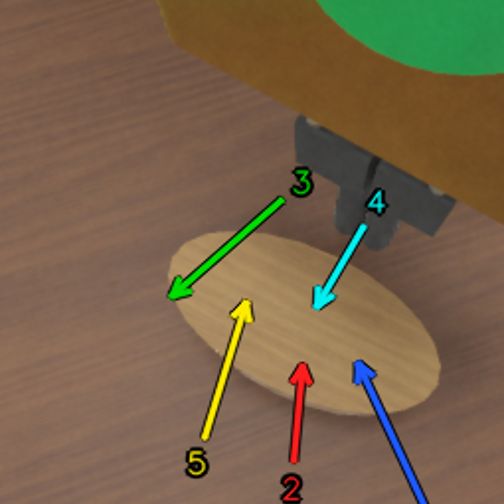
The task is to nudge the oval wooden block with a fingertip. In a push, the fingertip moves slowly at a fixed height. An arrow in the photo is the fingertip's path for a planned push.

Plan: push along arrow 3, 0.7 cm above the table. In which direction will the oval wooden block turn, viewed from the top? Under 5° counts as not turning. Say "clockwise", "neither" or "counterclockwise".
counterclockwise
